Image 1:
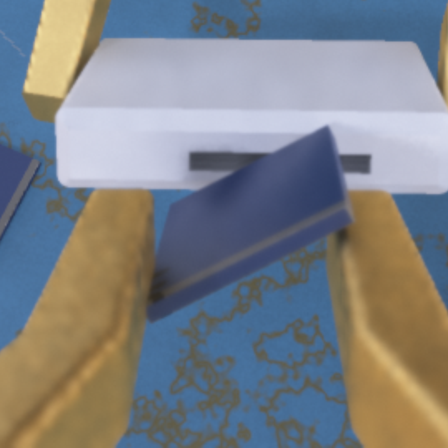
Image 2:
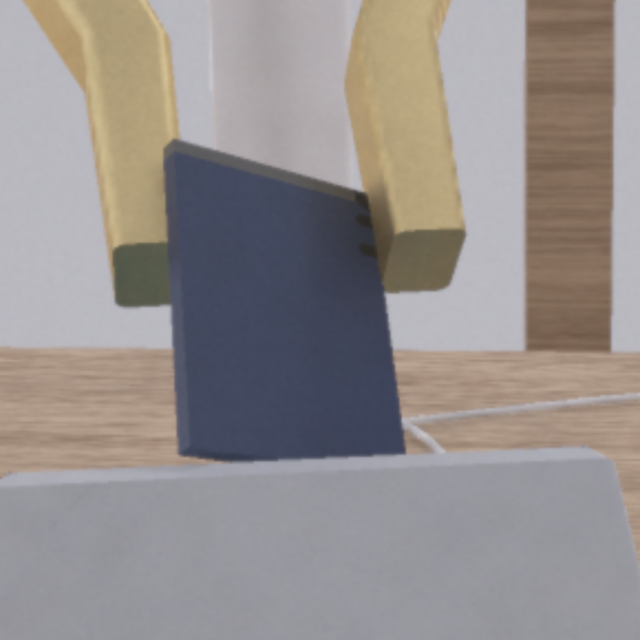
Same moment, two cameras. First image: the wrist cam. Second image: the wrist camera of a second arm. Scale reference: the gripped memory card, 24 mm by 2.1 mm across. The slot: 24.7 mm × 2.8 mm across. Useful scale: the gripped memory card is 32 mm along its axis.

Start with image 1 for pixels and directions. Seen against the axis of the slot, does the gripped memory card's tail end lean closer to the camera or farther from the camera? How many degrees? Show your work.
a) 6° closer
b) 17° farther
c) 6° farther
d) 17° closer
If it were straight, the gripped memory card would be seen about 23° from end-on
It's seen about 17° from end-on
Its tail end leans 23 - 17 = 6° closer to the camera, so its leading end points farther from the camera
Final answer: a

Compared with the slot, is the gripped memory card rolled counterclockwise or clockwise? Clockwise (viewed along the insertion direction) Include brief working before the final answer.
Across its leading end, its midline runs from [174, 210] to [331, 130]
Matched to the slot, that would run from [163, 169] to [341, 172]
So it's rolled about 28° counterclockwise
Final answer: counterclockwise

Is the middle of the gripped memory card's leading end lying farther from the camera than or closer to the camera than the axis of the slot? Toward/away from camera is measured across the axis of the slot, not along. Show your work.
Image 1: leading end at [252, 170], slot at [279, 162]
Image 2: leading end at [299, 468], slot at [260, 482]
Let g be the gap along the axis, d the offset away from image 1's camera, and s the offset to the right in image 1
s ≈ -3.7 mm
In image 1 it looks 1.1 mm out along the axis: 0.39 g + 0.92 d + 0.03 s = 1.1
In image 2 it looks 0.9 mm out along the axis: 0.91 g - 0.42 d + 0.04 s = 0.9
Solving: g = 1.5 mm, d = 0.7 mm
Final answer: farther

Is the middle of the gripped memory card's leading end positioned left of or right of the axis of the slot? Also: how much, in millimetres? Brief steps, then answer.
Leading end at [252, 170], slot at [279, 162]
Gap along the axis ≈ 1.5 mm
Pushed straight in, it lands at [252, 166]
Its miss has a component of 27.3 px left
Scale that way ≈ 7.34 px/mm
Offset = 27.3 / 7.34 = 3.7 mm
Final answer: left, 3.7 mm

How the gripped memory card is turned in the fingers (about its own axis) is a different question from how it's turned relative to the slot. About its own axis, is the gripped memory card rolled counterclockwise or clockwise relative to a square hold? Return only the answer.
counterclockwise

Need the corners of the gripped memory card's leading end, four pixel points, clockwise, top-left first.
[170, 203], [327, 124], [335, 137], [177, 217]

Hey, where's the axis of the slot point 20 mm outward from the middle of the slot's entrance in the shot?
[280, 230]

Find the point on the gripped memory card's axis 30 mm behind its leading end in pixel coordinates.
[247, 258]

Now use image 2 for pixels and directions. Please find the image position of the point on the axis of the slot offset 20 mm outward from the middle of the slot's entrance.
[244, 296]

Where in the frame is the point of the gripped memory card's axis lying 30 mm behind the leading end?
[273, 187]

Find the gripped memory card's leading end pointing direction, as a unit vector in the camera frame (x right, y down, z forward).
[0.10, 0.89, -0.45]

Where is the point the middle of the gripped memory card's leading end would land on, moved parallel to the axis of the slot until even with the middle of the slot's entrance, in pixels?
[300, 483]

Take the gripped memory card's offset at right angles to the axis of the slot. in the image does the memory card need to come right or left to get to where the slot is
left

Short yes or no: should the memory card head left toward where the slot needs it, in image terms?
Yes
